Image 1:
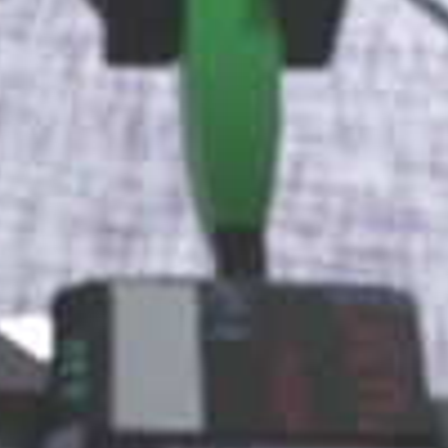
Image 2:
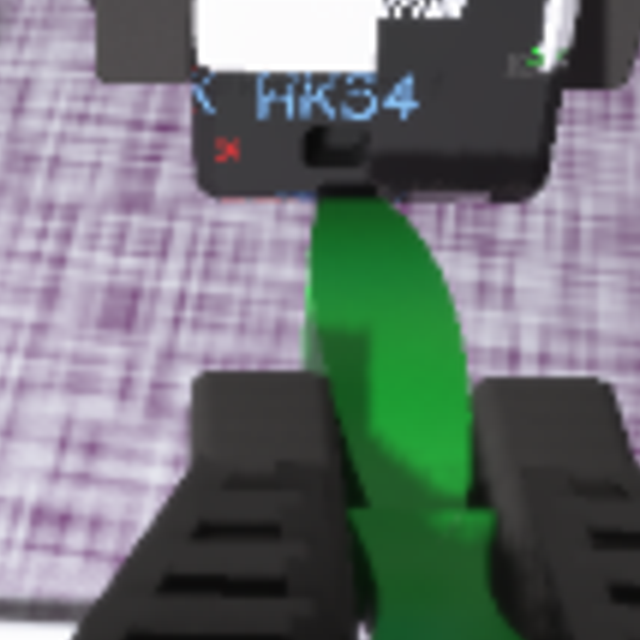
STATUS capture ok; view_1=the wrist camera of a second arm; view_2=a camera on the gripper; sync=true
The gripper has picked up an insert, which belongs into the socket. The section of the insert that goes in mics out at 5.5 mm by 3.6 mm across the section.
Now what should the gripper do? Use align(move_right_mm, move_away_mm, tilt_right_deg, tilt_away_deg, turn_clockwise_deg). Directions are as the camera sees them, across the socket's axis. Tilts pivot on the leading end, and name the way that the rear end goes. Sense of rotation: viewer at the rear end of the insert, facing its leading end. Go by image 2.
align(0.0, -0.1, 0, 0, 0)
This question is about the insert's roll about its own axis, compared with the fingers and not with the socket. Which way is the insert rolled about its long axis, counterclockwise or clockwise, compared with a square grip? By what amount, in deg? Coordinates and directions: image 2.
0°
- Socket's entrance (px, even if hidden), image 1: (247, 367)
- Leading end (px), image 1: (241, 279)
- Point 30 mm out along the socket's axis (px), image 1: (231, 129)
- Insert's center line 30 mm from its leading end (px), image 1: (226, 56)
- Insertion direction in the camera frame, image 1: [-0.02, 0.90, -0.44]
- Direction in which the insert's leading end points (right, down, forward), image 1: [-0.02, 0.90, -0.44]
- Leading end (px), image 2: (346, 201)
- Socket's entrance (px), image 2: (335, 148)
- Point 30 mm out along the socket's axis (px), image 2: (368, 317)
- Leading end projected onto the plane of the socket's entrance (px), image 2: (335, 148)
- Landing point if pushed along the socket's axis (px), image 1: (247, 368)
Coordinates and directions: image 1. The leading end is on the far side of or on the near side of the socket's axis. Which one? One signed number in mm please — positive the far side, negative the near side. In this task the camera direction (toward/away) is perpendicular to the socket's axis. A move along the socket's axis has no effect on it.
+0.1
